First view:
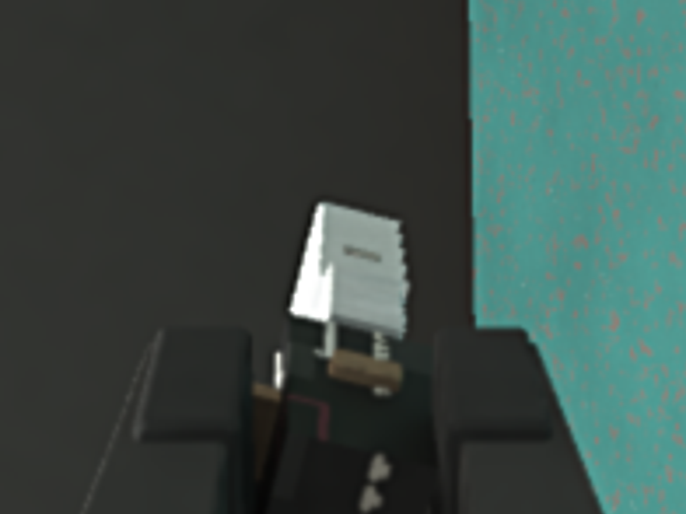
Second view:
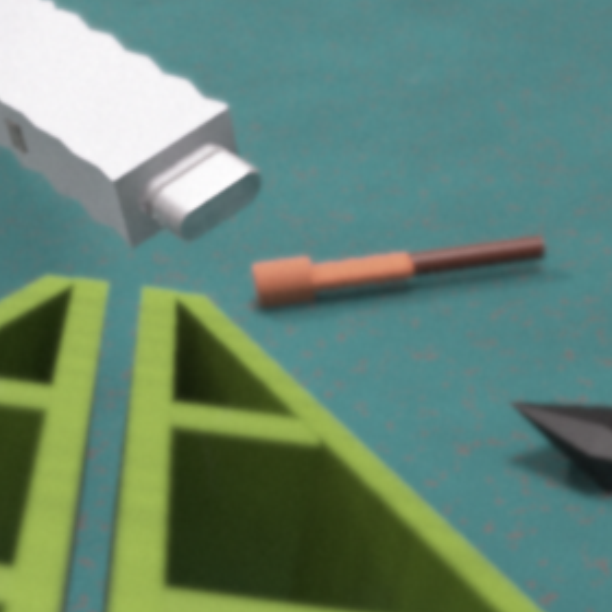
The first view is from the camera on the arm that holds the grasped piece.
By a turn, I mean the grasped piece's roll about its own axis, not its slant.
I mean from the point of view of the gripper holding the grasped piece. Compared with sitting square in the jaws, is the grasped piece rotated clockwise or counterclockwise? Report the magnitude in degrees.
15° clockwise
